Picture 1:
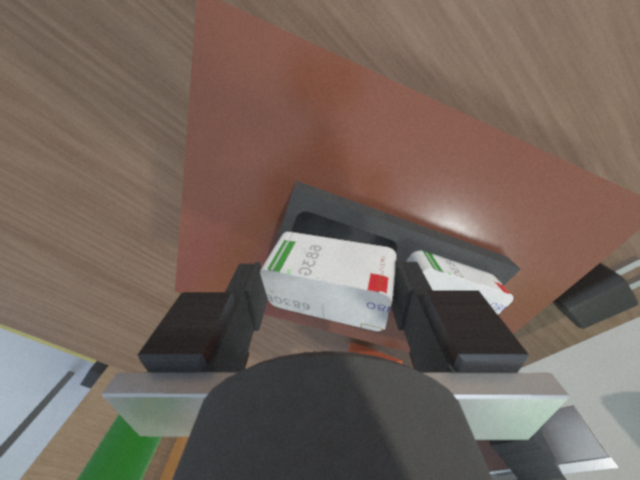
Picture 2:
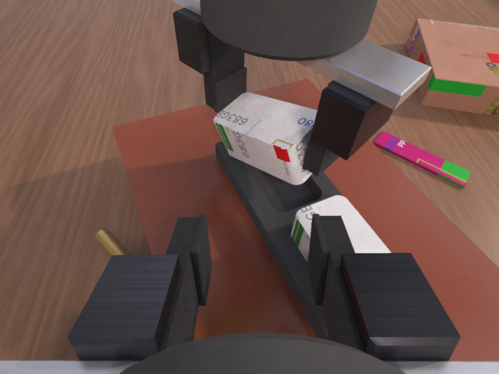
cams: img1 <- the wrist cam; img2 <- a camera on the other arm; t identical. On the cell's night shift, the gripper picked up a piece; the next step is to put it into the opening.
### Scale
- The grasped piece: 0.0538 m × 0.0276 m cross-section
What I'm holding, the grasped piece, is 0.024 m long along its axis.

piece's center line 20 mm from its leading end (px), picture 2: (266, 123)
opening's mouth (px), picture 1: (340, 249)
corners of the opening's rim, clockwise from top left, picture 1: (299, 208), (401, 243), (375, 283), (282, 255)
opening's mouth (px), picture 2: (276, 168)
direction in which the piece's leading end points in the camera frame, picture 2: [0.29, 0.64, 0.71]
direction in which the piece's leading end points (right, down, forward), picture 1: [0.29, -0.65, 0.70]
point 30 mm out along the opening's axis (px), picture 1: (344, 289)

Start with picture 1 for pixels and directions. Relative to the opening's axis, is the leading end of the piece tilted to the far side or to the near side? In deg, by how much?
near side, 9.6 degrees

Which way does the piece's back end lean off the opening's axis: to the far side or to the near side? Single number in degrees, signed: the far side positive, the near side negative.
9.6

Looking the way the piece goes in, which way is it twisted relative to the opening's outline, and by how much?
Counterclockwise, 21.8°

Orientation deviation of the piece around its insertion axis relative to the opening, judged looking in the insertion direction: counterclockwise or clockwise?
counterclockwise
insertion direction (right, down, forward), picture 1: [0.02, -0.52, 0.85]

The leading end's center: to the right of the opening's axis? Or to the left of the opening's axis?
left
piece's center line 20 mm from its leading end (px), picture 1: (324, 293)
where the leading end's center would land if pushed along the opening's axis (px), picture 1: (335, 248)
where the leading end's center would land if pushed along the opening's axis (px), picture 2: (273, 165)
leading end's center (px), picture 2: (275, 152)
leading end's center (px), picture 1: (336, 260)

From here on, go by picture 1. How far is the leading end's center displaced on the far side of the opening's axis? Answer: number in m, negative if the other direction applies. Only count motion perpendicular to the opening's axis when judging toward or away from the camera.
-0.0009
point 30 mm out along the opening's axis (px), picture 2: (283, 127)

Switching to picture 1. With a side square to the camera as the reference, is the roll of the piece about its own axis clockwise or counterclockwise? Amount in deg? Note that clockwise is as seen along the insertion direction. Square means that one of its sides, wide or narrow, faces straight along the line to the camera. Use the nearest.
counterclockwise, 13.4 degrees

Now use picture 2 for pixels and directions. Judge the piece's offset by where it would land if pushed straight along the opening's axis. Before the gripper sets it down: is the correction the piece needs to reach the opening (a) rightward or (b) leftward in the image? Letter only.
a
